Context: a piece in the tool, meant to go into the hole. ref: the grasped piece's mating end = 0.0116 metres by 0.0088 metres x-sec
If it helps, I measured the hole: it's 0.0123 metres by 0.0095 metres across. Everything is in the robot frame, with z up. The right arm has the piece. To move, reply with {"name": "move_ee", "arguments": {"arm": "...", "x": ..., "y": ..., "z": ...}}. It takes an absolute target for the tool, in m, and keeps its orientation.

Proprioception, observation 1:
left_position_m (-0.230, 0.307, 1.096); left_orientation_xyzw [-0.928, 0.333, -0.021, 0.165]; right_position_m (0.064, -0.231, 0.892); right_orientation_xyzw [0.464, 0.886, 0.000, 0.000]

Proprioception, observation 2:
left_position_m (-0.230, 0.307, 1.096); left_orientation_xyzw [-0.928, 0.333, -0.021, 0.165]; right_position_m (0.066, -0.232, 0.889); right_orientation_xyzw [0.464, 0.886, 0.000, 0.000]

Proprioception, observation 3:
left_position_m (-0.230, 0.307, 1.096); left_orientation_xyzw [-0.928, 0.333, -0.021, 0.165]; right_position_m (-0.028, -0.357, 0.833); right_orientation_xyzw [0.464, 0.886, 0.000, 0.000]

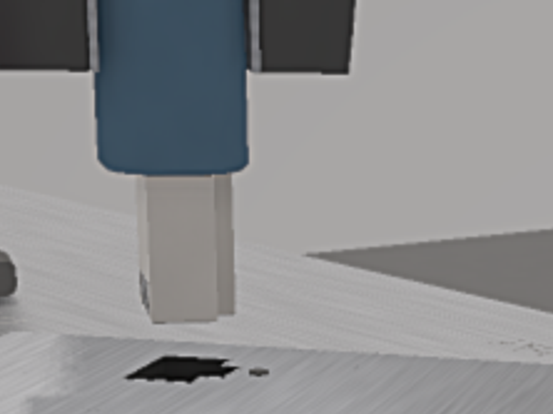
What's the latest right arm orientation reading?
[0.464, 0.886, 0.000, 0.000]
